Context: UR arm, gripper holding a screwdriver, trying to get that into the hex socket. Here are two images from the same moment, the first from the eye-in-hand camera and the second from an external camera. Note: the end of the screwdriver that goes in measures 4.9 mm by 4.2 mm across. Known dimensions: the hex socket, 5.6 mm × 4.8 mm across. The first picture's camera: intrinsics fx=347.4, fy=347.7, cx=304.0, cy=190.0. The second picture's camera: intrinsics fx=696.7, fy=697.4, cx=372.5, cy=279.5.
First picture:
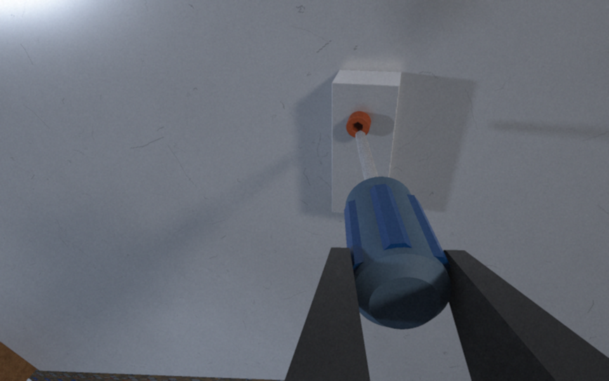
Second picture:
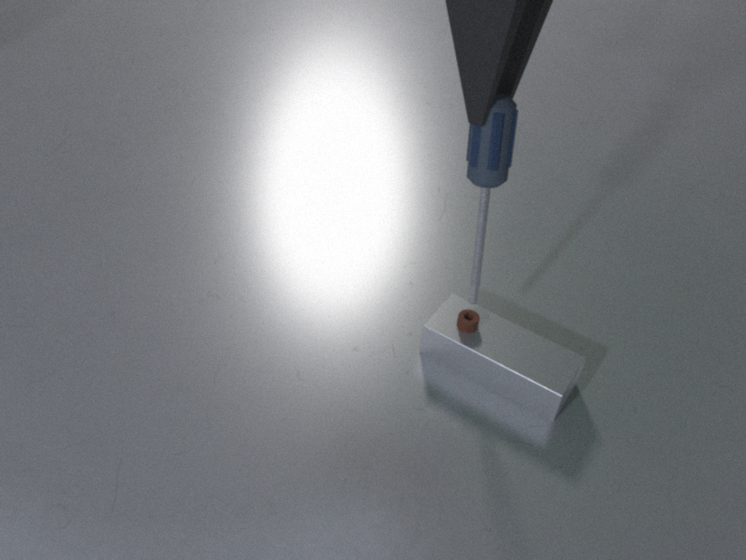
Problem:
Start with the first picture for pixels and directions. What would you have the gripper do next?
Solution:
Swing the screwdriver's tail end 9.3° left and 12.0° away from the camera, pivoting on its tip. Shift the screwdriver 2.2 mm left and 0.8 mm away from the camera. Then push it straight in.
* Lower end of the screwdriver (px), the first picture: [360, 135]
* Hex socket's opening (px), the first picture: [357, 127]
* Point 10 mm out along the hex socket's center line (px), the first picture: [354, 137]
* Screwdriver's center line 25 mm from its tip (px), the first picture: [365, 154]
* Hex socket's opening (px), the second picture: [469, 316]
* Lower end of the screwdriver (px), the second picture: [473, 302]
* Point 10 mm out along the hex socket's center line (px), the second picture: [471, 302]
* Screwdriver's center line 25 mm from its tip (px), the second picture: [477, 259]
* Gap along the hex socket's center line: 8.0 mm
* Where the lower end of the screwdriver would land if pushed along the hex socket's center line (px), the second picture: [470, 313]
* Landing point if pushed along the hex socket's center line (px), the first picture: [362, 127]
